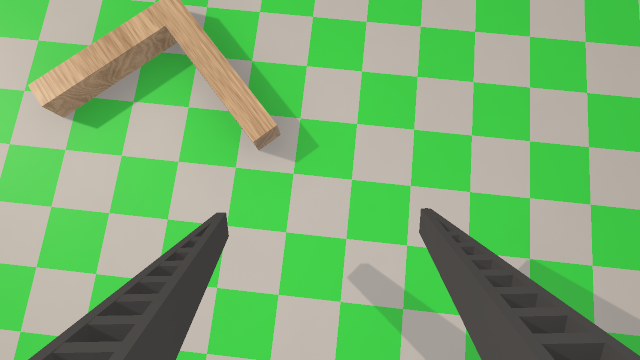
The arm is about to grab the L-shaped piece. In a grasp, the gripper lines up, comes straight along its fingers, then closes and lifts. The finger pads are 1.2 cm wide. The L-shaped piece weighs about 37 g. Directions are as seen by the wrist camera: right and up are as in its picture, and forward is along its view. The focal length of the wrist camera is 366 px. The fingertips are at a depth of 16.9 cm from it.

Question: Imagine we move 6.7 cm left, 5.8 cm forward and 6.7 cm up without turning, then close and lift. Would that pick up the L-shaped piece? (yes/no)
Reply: yes
